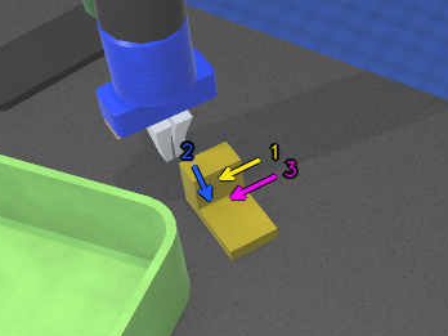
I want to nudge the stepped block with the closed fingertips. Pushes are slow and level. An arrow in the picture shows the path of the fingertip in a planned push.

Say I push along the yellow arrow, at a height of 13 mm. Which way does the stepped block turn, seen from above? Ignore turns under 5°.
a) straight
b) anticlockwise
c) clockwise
b
